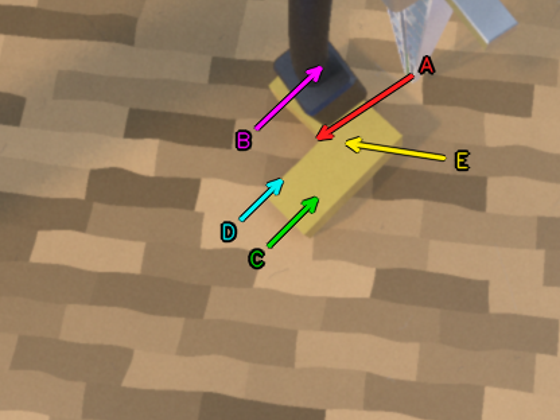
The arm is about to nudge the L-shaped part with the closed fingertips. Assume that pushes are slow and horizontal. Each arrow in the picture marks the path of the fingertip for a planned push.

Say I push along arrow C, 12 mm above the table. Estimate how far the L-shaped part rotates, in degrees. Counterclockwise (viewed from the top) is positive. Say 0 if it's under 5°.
7
